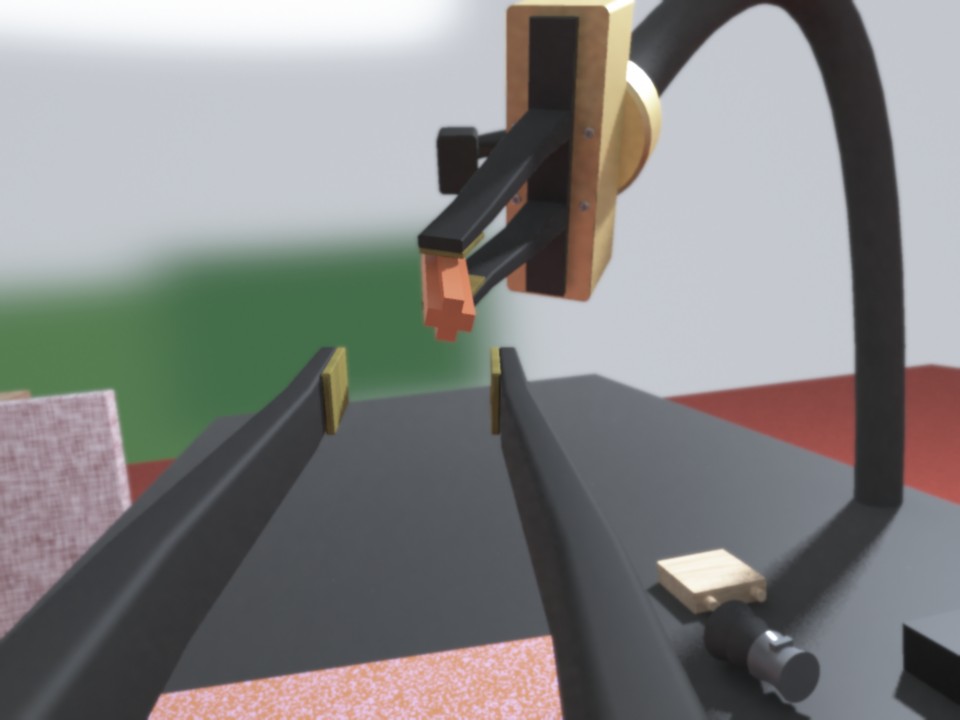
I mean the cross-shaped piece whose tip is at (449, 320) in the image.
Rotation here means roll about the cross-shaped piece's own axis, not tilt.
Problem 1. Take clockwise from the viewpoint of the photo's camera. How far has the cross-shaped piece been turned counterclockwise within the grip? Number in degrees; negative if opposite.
-13.5
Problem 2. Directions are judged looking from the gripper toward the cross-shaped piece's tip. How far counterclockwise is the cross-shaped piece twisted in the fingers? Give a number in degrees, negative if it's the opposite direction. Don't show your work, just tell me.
13.5
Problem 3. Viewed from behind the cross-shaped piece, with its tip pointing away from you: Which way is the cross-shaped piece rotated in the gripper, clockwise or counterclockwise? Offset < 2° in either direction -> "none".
Counterclockwise
